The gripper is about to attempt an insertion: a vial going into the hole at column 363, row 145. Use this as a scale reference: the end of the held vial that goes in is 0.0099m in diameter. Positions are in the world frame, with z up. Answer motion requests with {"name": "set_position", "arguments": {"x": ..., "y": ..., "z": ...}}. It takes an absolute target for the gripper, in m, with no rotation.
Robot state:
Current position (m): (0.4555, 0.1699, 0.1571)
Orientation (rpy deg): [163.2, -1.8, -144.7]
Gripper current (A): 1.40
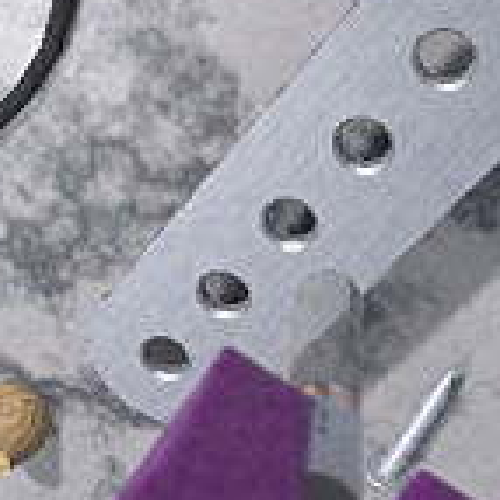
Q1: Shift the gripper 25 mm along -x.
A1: {"name": "set_position", "arguments": {"x": 0.4305, "y": 0.1699, "z": 0.1571}}

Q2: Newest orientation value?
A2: [163.2, -1.8, -144.7]

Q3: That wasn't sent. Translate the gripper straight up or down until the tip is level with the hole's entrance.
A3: {"name": "set_position", "arguments": {"x": 0.4555, "y": 0.1699, "z": 0.0932}}
